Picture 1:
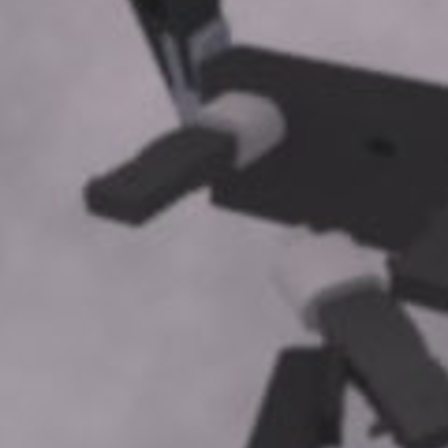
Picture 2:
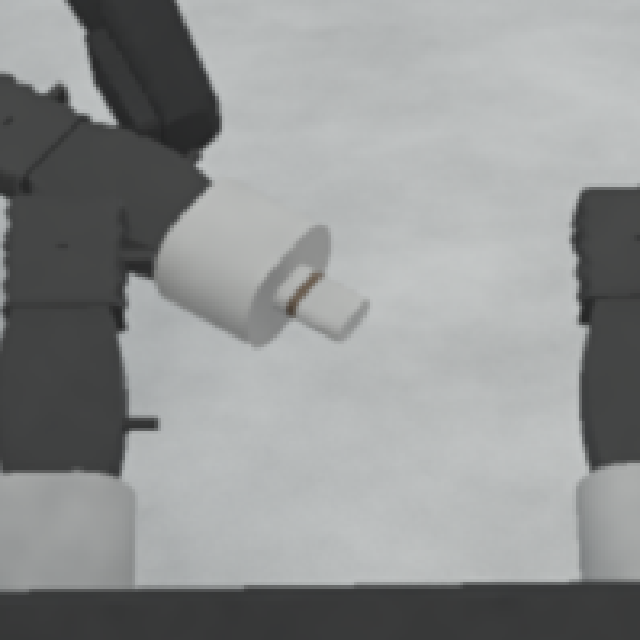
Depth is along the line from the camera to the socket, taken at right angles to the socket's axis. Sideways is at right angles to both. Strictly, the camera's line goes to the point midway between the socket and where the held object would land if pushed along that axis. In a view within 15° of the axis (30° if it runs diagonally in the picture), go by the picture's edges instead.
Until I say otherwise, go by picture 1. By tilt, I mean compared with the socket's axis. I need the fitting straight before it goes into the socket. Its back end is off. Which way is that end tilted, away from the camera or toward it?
Toward the camera.
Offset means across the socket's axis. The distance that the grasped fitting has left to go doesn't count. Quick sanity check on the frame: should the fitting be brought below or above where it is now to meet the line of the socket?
Above
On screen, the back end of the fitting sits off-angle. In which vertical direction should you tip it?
Up
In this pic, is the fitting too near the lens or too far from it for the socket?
Too far
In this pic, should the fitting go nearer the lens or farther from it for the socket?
Nearer
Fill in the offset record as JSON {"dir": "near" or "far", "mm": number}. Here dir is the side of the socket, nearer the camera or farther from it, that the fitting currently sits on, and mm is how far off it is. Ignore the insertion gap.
{"dir": "far", "mm": 2.1}
